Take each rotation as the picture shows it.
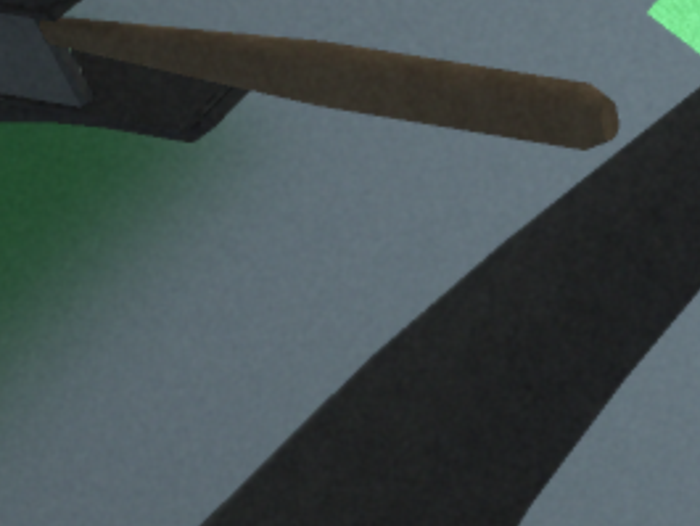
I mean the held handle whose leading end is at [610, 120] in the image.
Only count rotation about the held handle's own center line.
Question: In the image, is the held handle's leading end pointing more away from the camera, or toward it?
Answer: toward
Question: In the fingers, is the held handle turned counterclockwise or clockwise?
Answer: clockwise
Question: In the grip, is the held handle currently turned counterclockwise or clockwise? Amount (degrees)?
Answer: clockwise, 18°
